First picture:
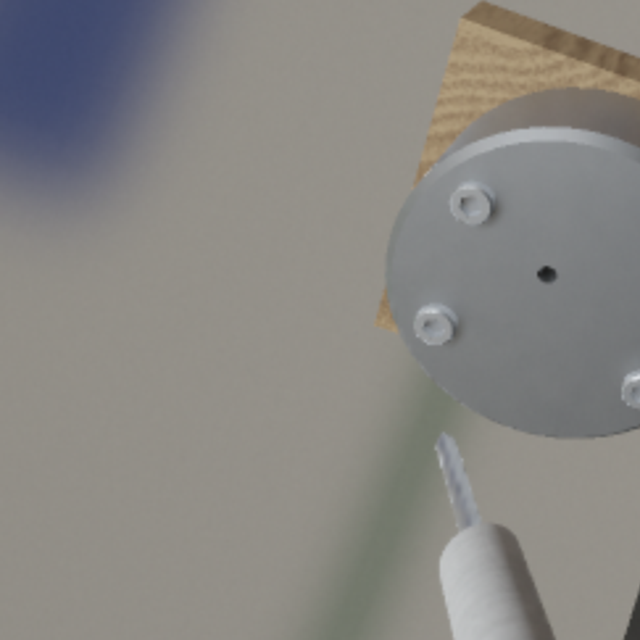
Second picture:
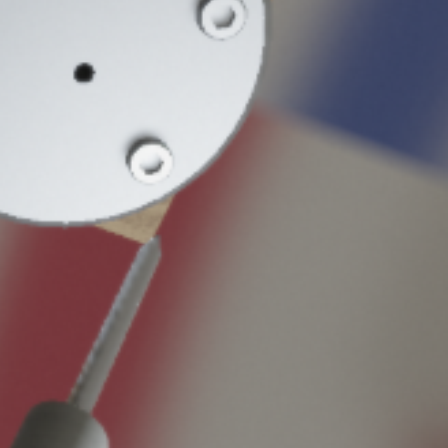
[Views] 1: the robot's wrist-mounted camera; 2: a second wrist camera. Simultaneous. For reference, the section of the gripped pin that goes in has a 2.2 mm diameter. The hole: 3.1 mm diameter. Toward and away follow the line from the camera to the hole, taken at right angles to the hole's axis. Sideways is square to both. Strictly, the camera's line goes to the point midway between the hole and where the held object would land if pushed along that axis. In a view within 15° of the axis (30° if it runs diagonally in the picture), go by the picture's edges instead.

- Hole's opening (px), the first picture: (547, 274)
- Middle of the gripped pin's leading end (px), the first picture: (442, 433)
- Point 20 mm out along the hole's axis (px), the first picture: (515, 343)
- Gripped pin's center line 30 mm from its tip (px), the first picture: (482, 565)
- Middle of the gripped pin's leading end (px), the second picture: (158, 235)
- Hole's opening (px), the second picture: (84, 73)
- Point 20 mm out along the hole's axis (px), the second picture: (106, 116)
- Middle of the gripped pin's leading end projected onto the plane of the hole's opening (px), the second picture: (93, 102)
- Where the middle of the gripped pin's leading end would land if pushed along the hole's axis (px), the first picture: (535, 250)

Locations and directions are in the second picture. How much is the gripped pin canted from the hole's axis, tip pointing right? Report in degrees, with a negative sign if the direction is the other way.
+28

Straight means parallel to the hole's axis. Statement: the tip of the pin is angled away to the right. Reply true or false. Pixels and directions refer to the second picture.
true

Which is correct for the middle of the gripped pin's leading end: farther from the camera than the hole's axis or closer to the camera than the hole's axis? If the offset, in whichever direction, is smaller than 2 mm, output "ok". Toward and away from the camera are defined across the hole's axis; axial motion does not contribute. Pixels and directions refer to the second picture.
Farther

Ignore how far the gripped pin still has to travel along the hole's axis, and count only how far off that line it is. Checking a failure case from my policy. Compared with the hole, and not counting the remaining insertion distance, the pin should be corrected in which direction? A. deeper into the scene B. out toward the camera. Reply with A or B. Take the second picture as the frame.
B

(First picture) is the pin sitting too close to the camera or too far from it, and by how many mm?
too close to the camera, 3.1 mm
